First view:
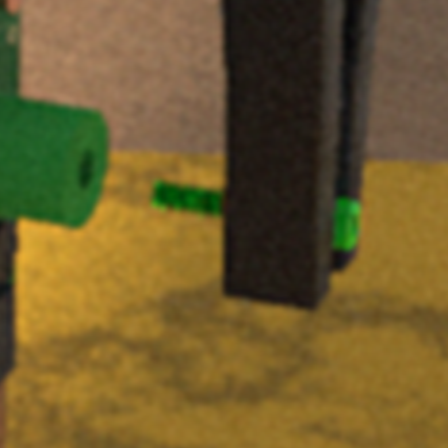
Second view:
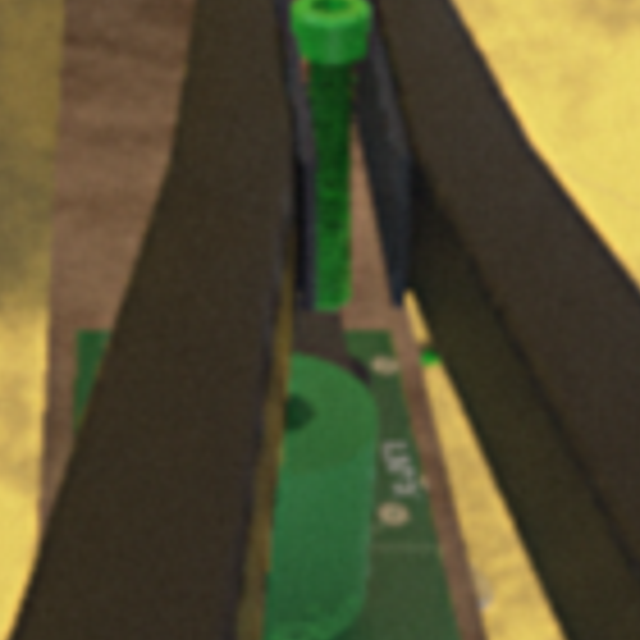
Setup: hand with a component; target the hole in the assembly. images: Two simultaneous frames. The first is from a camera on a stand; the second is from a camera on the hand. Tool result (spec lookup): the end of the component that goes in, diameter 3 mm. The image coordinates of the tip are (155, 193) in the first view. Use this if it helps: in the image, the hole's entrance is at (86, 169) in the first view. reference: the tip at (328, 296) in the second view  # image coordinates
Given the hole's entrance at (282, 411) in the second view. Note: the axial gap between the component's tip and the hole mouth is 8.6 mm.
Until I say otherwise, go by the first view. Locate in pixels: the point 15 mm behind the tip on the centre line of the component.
(299, 216)
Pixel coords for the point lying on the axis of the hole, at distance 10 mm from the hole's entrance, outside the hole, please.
(177, 186)
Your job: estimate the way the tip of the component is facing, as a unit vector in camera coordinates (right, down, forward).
[-0.94, -0.12, 0.33]
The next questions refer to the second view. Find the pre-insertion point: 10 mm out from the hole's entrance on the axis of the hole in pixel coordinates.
(289, 279)
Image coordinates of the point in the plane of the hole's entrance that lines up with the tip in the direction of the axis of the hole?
(321, 410)
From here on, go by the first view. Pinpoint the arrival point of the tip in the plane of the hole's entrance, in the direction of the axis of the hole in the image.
(76, 178)
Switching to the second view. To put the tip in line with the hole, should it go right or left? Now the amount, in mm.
2.5 mm left
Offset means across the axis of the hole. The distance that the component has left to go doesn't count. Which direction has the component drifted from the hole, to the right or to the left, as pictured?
It has drifted to the right.
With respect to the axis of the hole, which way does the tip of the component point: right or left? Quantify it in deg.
3° right
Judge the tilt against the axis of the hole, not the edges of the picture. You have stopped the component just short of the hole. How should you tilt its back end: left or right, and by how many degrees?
Right, 3°
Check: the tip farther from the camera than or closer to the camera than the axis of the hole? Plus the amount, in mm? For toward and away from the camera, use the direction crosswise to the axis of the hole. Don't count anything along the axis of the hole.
0.4 mm farther
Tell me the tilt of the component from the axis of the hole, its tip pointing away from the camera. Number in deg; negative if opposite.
0
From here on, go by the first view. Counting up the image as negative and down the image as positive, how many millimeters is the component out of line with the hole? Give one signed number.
+1.1 mm
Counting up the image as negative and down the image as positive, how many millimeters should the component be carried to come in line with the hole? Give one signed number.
-1.1 mm
